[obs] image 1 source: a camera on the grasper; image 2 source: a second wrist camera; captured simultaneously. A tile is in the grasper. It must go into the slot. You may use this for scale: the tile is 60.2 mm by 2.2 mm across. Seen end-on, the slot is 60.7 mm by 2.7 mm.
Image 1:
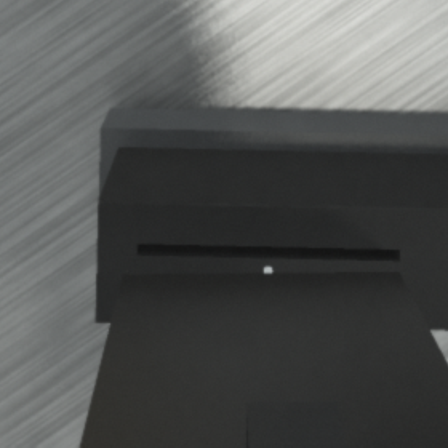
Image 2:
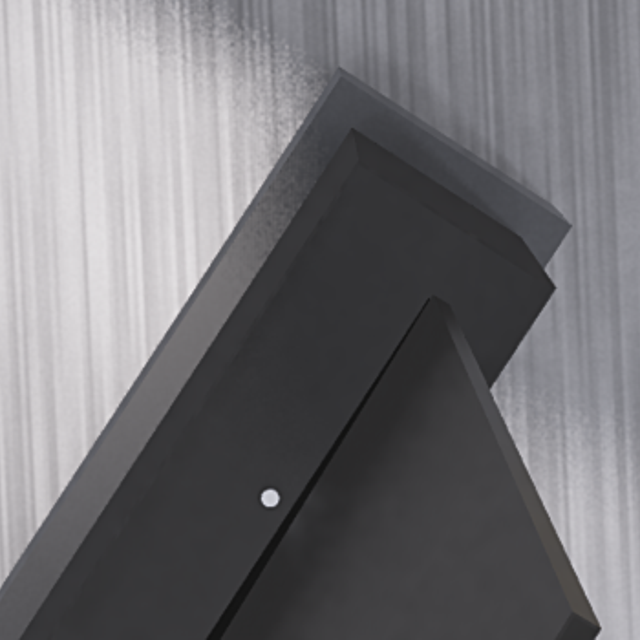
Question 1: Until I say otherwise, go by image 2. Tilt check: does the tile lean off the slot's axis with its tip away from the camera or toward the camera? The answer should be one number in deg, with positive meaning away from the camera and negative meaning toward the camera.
-1.5
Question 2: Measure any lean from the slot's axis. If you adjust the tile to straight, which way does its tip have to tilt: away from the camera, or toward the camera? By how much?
Away from the camera, 1.5 degrees
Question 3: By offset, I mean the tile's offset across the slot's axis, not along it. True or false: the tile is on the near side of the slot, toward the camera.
True
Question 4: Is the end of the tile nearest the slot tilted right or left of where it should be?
left
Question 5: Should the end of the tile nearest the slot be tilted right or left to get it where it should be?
right
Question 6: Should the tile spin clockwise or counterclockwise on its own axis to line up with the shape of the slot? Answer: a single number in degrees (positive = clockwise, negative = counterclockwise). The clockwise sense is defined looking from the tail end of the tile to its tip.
1.6
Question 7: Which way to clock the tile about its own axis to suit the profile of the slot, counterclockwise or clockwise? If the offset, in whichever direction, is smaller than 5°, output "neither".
neither
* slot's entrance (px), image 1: [268, 252]
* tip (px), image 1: [261, 277]
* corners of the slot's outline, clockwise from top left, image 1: [136, 243], [400, 249], [399, 261], [136, 255]
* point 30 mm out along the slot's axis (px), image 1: [277, 321]
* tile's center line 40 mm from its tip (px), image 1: [275, 381]
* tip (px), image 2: [302, 523]
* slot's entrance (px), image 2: [299, 516]
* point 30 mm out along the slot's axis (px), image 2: [297, 603]
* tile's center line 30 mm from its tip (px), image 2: [310, 625]
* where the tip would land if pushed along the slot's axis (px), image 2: [303, 496]
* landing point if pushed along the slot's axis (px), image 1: [258, 256]
